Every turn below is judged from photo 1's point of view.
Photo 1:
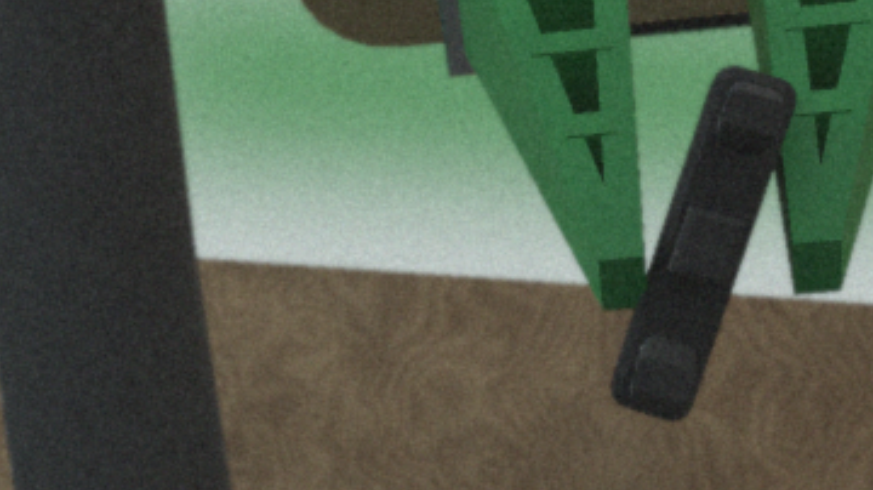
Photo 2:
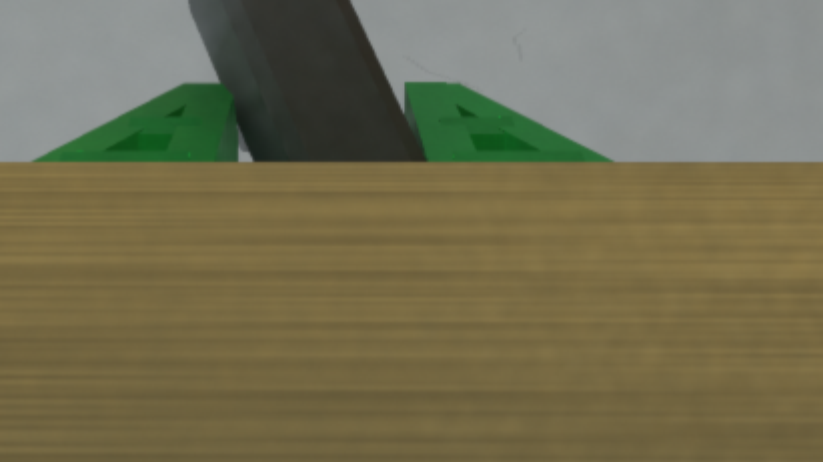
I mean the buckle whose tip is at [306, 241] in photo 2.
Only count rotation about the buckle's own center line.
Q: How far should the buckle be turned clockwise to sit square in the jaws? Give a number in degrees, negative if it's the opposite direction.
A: -23
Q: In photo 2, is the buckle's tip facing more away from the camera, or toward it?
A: Away
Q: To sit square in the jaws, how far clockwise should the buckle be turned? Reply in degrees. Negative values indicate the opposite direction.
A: -23
